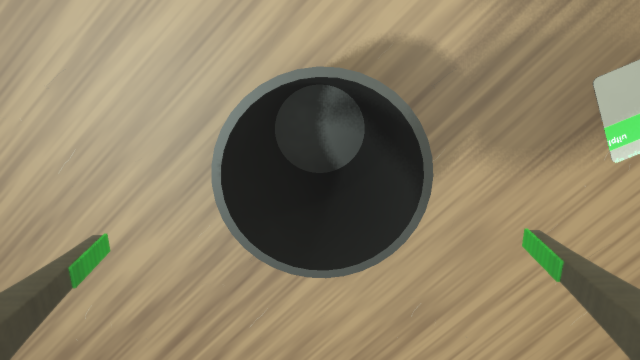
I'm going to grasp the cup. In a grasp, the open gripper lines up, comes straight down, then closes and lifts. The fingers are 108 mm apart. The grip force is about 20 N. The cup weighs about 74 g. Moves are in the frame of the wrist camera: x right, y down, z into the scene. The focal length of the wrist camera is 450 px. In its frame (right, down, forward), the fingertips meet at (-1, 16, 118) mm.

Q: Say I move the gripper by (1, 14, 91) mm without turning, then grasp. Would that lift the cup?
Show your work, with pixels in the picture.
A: Open fingertips: (202, 245) and (436, 242)
Their height above the table: 68 mm
Way in: clear.
The fingers overlap it by 28 mm from their tips.
They meet a corner or a slope.
That's too steep for friction to hold.
Answer: No.

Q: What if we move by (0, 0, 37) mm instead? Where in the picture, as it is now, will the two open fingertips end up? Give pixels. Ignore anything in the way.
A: (160, 227) and (474, 223)

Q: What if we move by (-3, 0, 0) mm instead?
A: (98, 242) and (513, 237)

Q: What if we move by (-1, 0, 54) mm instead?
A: (173, 222) and (456, 219)

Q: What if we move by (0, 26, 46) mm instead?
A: (168, 296) and (465, 292)

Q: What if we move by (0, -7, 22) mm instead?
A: (142, 208) and (490, 204)

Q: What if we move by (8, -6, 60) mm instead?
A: (201, 204) and (475, 201)

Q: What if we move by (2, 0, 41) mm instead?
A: (170, 226) and (477, 222)
